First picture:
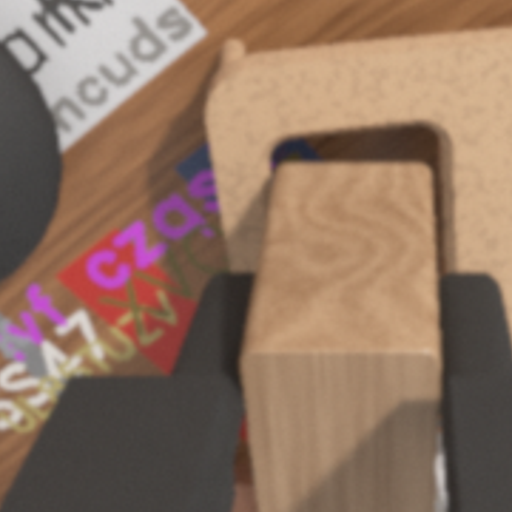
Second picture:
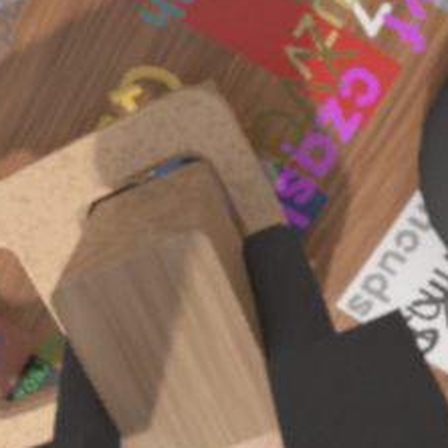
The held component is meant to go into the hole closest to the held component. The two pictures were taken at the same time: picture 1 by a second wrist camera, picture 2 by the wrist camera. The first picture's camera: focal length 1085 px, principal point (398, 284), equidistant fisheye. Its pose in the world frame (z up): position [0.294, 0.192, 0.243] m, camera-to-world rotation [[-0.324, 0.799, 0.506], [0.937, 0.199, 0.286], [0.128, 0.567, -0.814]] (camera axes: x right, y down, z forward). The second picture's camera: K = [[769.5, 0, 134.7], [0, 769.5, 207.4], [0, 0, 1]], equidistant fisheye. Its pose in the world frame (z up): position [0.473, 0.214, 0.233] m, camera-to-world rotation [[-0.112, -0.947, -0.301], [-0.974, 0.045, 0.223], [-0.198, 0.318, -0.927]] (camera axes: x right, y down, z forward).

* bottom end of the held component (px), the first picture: (354, 252)
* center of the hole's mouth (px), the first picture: (362, 235)
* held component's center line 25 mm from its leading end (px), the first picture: (350, 327)
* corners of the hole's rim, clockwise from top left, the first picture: (265, 145), (442, 126), (449, 314), (291, 333)
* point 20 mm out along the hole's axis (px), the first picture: (373, 290)
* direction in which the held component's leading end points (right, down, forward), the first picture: [0.00, -0.58, 0.81]
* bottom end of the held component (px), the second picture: (182, 257)
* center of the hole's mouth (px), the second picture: (179, 260)
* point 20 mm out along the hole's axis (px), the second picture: (166, 293)
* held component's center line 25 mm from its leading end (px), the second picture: (178, 294)
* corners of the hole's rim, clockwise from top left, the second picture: (77, 209), (198, 151), (279, 310), (162, 356)
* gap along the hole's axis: 3.8 mm
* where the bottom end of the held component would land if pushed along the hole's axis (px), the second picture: (184, 251)
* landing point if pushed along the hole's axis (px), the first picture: (353, 242)
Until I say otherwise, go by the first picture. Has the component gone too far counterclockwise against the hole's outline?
No
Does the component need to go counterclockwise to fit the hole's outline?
Yes
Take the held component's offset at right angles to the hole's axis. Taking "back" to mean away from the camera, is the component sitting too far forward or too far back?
too far back
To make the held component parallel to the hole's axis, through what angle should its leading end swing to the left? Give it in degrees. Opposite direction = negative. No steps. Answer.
7
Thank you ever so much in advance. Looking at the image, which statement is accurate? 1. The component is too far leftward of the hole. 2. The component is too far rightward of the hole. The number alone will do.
1
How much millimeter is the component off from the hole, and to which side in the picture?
2.3 mm to the left
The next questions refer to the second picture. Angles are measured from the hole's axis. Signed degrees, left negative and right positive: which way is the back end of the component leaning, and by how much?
+5°
